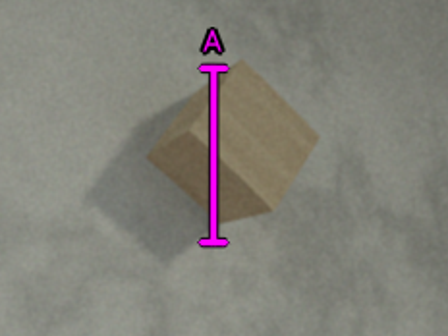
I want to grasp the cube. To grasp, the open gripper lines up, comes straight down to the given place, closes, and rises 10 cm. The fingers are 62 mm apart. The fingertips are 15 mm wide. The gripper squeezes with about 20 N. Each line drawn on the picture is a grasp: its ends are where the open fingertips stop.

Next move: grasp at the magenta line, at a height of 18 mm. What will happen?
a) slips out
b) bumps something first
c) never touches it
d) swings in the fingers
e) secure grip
e
